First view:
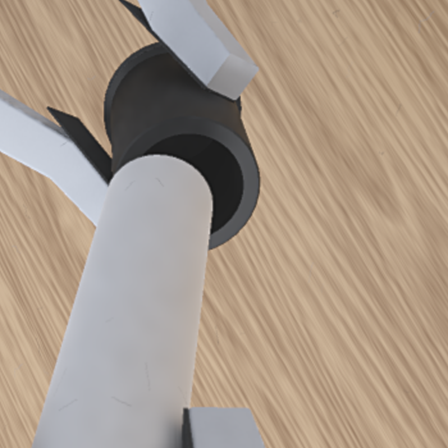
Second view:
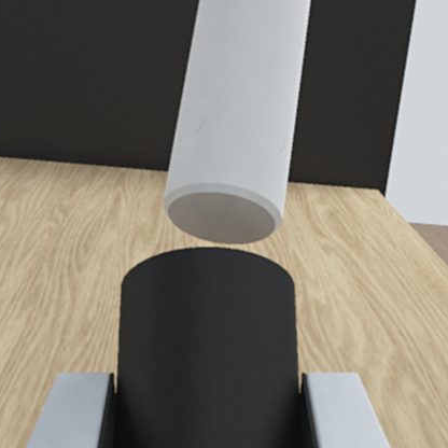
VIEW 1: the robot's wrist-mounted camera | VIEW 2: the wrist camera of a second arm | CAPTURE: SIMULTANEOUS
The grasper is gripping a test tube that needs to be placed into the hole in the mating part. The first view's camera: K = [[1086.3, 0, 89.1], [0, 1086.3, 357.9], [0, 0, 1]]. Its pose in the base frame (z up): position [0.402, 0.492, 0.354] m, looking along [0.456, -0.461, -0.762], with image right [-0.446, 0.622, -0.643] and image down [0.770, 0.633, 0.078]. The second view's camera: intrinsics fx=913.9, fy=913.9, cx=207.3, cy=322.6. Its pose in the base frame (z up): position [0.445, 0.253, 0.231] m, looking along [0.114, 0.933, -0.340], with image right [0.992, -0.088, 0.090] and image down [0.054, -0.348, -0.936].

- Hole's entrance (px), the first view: [186, 188]
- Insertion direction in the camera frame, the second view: [0.00, 0.90, -0.43]

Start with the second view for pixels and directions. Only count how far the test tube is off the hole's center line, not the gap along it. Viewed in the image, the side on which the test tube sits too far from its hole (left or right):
Right

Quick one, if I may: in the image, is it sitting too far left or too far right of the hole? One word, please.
right
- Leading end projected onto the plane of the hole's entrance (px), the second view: [221, 272]
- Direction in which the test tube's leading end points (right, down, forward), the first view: [0.14, -0.57, 0.81]

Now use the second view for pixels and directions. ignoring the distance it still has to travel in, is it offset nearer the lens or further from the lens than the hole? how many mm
nearer the lens, 5 mm

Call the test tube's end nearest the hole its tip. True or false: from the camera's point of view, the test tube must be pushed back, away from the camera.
True
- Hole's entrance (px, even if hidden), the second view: [207, 288]
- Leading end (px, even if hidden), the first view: [159, 202]
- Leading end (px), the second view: [221, 219]
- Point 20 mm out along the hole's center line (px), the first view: [195, 232]

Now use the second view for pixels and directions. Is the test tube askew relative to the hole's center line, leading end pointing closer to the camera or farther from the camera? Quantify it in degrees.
Farther, 4 degrees

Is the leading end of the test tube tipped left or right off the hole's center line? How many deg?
Left, 8 degrees
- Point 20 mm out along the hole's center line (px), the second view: [207, 183]
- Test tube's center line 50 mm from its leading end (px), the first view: [126, 362]
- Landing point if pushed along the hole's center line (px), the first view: [156, 182]
